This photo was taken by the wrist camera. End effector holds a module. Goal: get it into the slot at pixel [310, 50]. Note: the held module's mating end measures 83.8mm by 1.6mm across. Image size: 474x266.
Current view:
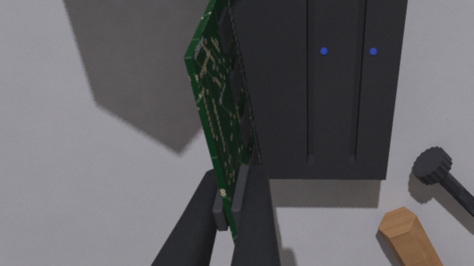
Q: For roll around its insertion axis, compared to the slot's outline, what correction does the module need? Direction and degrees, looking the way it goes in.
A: Clockwise 5°
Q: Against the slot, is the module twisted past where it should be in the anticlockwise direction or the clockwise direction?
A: anticlockwise
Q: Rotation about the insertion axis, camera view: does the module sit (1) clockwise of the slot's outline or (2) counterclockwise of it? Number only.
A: 2
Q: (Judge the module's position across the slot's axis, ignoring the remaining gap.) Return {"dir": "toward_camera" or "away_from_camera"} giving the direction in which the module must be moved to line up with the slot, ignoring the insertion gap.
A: {"dir": "toward_camera"}
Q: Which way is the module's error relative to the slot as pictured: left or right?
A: Left
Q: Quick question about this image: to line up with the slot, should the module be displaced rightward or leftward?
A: It should be displaced rightward.
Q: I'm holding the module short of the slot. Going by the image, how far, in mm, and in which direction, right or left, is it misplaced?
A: 15.9 mm, left
